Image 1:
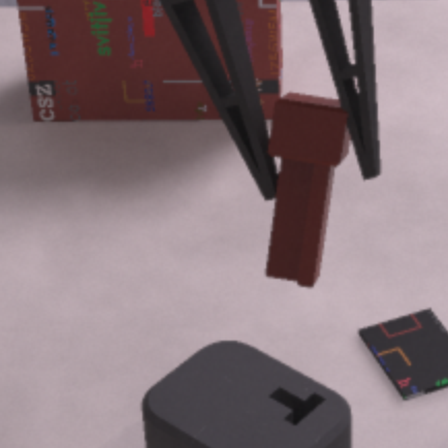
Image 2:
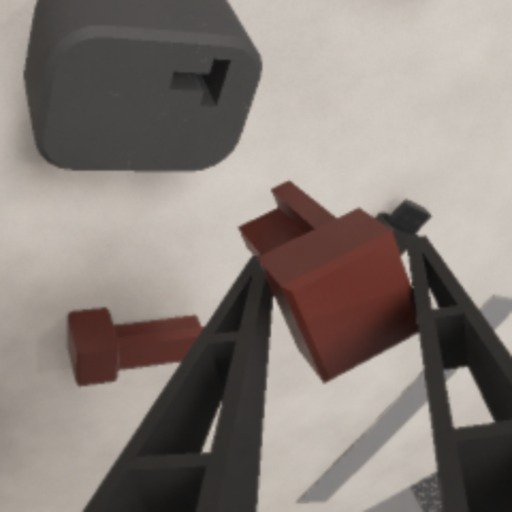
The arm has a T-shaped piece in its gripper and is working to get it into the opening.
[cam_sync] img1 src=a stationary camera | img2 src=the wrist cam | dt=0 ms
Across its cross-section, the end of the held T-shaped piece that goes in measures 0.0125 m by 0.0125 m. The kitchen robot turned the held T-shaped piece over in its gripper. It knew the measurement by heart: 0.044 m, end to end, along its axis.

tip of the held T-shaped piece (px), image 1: [291, 279]
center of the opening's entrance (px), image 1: [292, 401]
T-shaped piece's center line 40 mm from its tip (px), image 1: [313, 118]
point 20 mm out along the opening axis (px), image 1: [290, 344]
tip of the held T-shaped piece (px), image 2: [270, 222]
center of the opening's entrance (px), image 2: [197, 82]
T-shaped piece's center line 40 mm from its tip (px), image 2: [348, 300]
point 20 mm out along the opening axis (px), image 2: [223, 136]
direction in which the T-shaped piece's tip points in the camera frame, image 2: [-0.36, -0.21, 0.91]
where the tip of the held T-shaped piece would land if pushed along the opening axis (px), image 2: [206, 90]
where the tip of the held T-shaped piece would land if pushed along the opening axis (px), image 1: [294, 410]

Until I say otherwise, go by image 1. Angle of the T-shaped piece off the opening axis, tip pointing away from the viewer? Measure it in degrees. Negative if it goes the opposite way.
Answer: -26

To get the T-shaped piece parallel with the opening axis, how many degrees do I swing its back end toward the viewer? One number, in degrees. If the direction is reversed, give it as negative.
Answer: 26

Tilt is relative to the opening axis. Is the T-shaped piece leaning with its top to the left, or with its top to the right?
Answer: Top to the right

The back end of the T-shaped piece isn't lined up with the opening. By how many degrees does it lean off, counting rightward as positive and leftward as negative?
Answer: +9°

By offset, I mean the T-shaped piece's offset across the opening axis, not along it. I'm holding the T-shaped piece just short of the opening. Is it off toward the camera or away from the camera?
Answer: It's off toward the camera.

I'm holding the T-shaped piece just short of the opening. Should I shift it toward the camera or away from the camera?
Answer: I should shift it away from the camera.

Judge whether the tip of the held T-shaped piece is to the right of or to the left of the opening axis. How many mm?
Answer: right, 0.6 mm

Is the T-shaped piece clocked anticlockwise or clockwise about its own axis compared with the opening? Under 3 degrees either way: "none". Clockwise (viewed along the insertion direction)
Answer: anticlockwise

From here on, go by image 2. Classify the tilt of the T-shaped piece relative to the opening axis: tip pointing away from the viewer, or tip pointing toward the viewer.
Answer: away

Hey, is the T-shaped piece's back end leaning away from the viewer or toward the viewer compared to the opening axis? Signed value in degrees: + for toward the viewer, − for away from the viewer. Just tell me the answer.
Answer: 26
